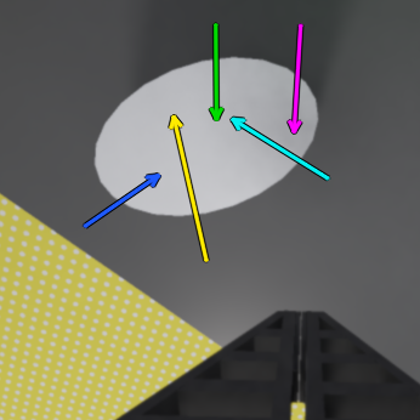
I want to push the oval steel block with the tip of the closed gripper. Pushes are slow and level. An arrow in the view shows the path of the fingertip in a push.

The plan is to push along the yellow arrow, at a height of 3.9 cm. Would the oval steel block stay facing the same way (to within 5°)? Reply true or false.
false
